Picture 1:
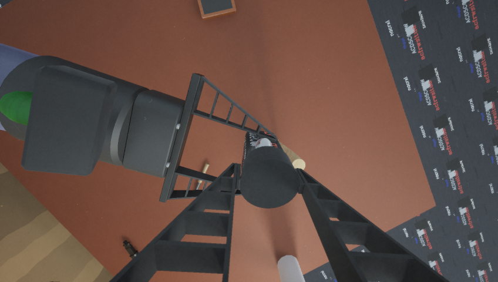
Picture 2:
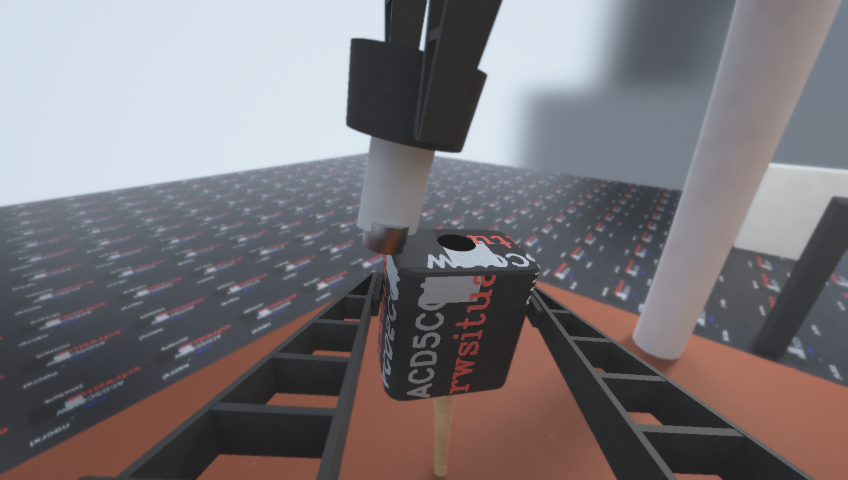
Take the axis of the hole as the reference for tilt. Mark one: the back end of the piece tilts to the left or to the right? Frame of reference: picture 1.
left
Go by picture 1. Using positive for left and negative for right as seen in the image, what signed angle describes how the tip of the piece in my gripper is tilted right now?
-3°
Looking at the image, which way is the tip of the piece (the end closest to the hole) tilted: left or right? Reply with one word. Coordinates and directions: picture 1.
right
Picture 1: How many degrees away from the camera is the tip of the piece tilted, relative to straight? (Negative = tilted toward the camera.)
-6°
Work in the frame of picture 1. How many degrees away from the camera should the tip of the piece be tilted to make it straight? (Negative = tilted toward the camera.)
6°
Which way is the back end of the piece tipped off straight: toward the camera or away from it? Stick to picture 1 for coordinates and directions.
The back end is tipped away from the camera.
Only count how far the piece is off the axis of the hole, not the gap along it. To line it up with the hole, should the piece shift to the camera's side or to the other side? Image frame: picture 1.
the other side
